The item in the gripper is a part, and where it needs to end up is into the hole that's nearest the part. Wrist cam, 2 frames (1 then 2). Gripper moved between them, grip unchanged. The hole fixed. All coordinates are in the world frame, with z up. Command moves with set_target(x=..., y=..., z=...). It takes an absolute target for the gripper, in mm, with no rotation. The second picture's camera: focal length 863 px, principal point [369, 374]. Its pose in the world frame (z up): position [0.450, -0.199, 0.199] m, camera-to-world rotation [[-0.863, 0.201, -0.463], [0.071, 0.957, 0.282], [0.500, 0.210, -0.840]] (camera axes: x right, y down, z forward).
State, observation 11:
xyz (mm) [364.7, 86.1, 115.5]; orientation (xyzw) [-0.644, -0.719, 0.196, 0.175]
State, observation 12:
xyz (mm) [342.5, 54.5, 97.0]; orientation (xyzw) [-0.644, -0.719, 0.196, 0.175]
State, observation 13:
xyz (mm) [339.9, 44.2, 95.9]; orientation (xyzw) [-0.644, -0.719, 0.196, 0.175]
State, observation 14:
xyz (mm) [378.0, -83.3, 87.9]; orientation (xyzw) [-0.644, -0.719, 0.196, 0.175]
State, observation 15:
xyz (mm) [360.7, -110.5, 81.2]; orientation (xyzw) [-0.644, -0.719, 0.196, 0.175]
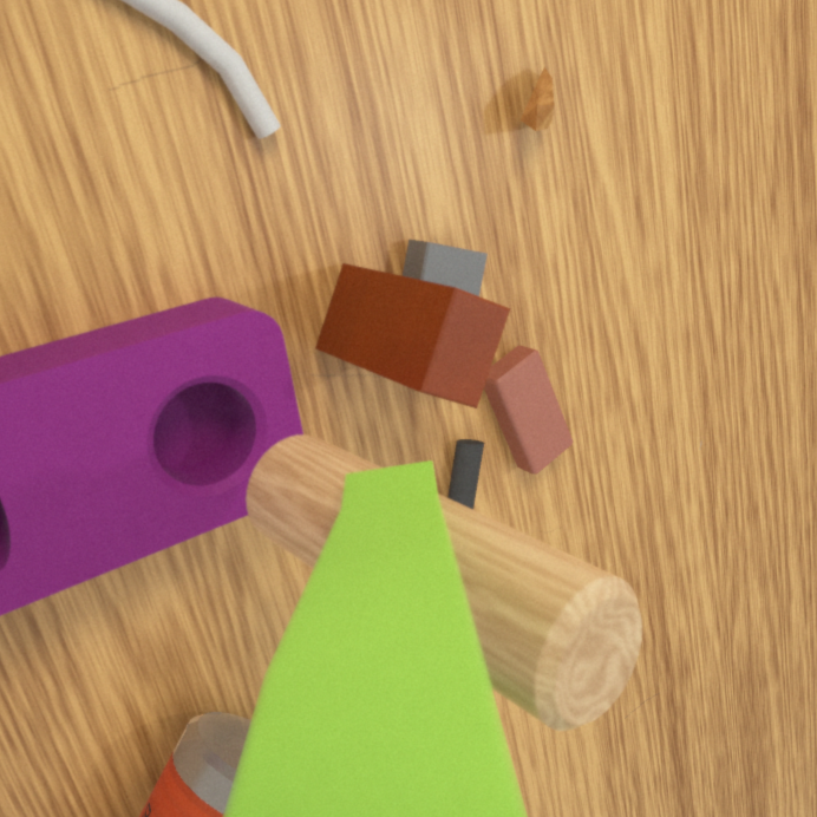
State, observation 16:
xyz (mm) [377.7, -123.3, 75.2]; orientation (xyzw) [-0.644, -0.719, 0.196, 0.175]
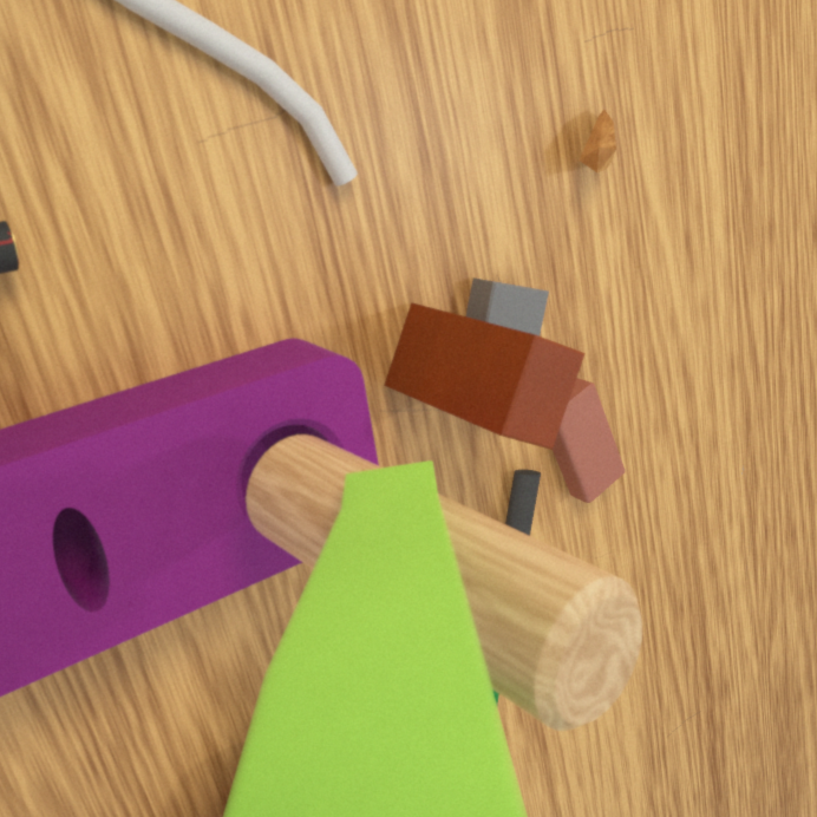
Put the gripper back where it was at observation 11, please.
set_target(x=364.7, y=86.1, z=115.5)
